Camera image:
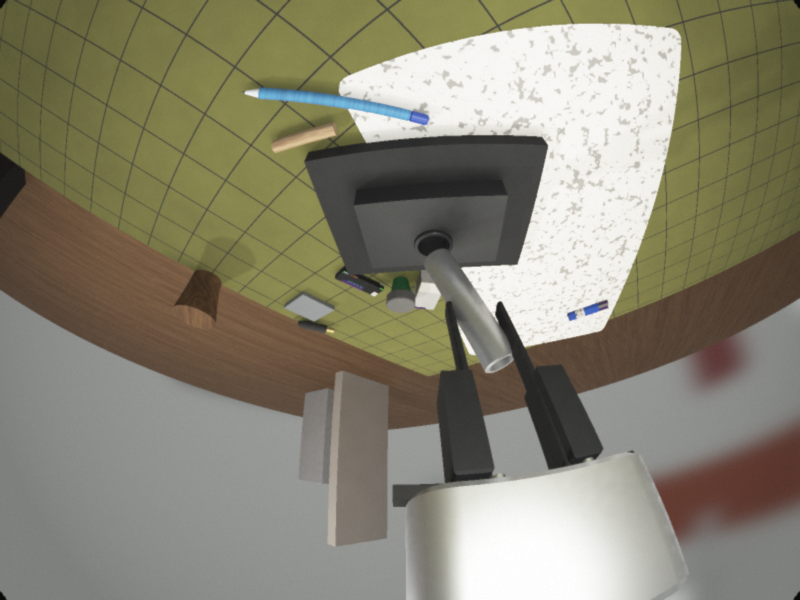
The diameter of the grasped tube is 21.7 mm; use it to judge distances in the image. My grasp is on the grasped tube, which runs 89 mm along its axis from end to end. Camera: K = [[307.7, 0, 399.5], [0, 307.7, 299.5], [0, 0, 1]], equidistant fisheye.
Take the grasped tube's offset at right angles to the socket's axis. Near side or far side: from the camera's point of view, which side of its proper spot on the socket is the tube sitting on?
Far side
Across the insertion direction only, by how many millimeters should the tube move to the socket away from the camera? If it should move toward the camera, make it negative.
-5.2 mm
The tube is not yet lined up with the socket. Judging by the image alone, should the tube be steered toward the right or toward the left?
Toward the left
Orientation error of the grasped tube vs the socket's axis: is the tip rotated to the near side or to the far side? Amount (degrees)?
far side, 2.8°
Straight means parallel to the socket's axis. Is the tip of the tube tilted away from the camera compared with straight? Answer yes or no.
yes
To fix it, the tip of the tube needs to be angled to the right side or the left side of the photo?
It needs to be angled to the right side.
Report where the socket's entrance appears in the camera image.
[433, 246]
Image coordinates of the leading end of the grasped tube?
[437, 260]
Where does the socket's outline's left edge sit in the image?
[417, 248]
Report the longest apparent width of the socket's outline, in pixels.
32 px
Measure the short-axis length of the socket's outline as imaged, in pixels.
21 px
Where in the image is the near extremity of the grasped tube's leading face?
[436, 250]
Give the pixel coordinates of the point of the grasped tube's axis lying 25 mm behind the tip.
[453, 284]
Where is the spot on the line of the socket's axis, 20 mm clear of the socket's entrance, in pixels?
[435, 268]
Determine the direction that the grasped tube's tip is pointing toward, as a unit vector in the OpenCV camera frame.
[-0.35, -0.74, 0.58]
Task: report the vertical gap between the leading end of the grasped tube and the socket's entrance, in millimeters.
8.8 mm
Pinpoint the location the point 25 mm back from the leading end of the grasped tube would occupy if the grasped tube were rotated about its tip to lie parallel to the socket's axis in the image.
[440, 288]
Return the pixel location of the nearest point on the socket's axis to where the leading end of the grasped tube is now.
[434, 255]
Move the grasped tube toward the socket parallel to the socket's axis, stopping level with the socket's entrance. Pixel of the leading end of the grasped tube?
[436, 251]
